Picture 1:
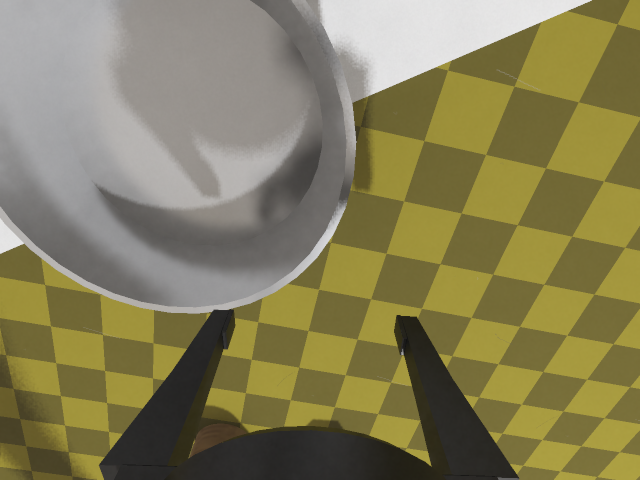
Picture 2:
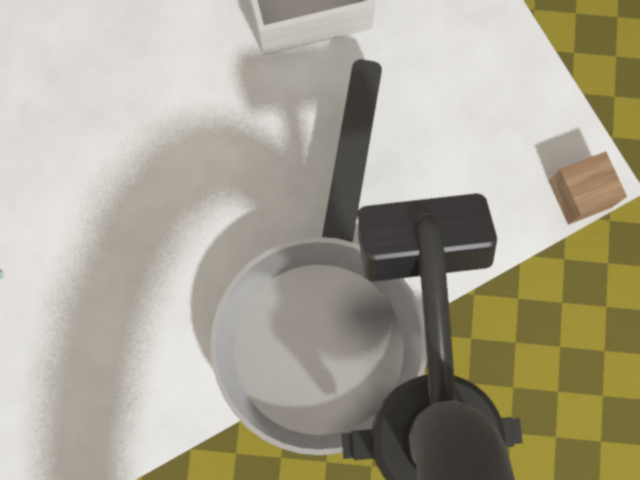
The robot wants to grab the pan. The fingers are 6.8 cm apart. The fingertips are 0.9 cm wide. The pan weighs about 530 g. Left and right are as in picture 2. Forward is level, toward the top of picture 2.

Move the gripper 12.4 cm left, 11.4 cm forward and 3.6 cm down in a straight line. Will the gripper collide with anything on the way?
Yes.
